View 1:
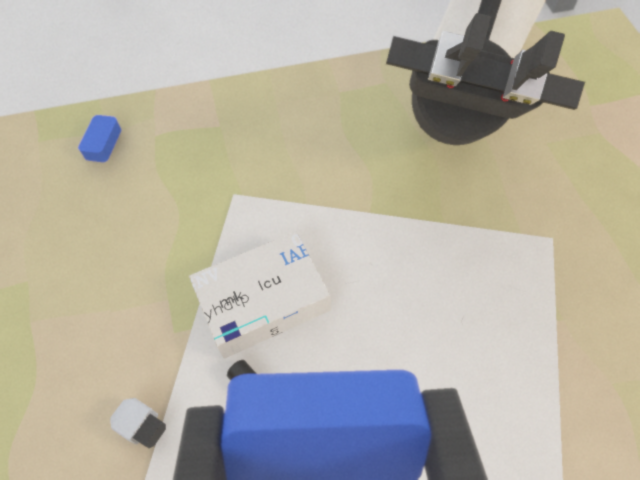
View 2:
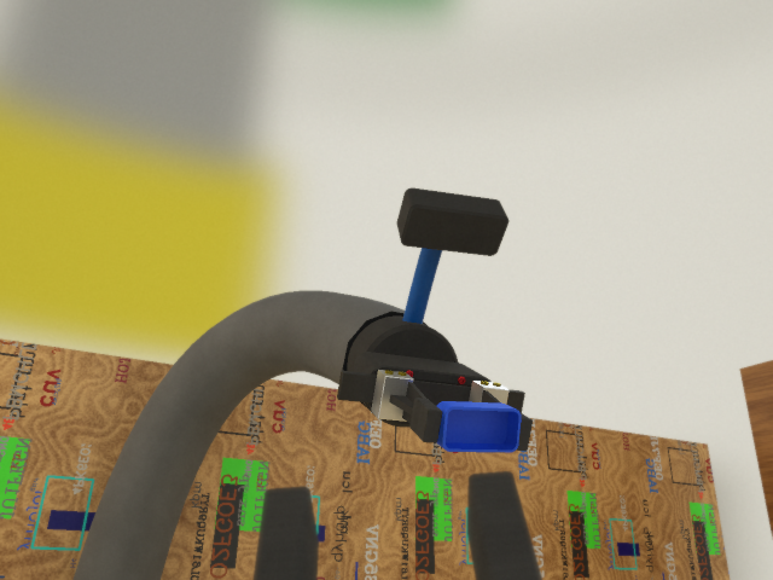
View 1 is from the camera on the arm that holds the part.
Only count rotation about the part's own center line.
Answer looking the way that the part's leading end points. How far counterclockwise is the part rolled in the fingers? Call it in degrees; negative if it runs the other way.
-3.6
